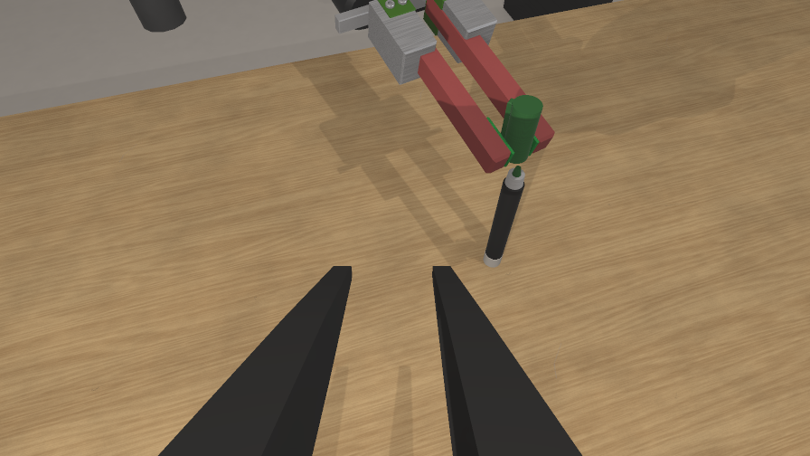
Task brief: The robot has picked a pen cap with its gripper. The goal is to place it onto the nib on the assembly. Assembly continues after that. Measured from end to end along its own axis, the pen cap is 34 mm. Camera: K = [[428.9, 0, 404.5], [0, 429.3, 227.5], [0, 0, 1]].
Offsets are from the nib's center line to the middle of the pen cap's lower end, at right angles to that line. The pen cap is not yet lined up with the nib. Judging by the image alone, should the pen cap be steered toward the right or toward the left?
Toward the right

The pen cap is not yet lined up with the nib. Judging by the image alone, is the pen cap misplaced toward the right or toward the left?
Toward the left
